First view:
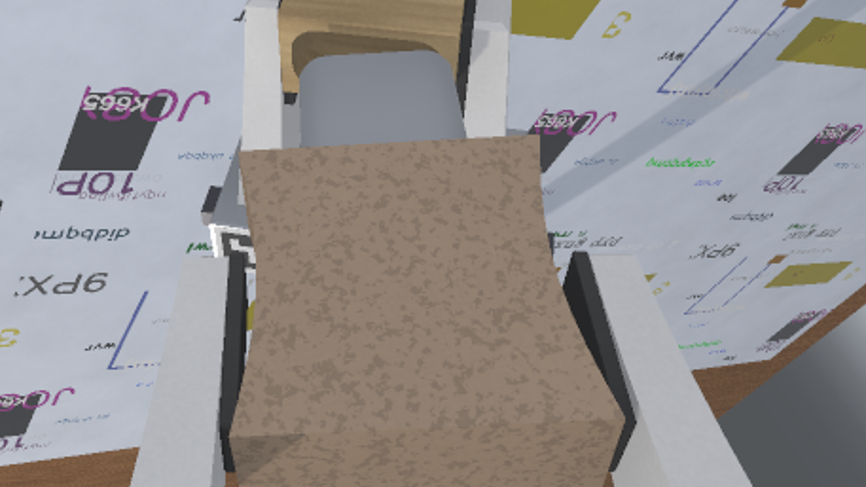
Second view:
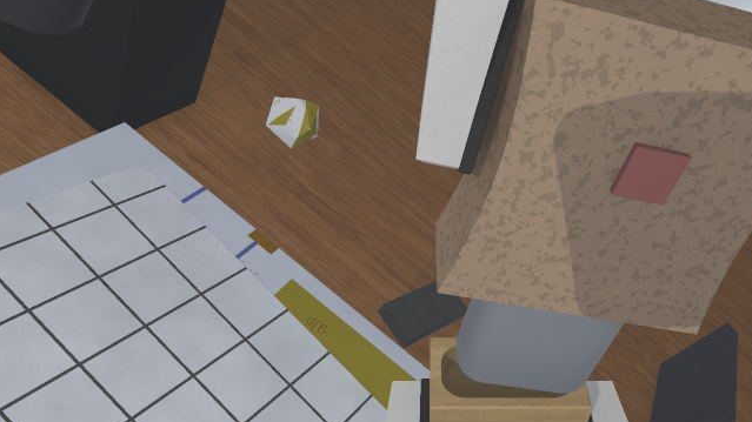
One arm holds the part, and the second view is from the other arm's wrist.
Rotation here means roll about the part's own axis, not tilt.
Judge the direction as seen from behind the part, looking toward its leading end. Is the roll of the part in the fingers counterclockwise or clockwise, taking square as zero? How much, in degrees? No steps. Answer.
counterclockwise, 3°

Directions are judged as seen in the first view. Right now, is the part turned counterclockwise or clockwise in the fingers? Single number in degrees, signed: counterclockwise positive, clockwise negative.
3

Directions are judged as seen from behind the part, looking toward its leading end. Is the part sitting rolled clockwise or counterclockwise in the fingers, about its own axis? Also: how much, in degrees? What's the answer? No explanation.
counterclockwise, 3°

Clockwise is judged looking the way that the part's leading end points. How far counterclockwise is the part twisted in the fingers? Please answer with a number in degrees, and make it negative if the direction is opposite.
3
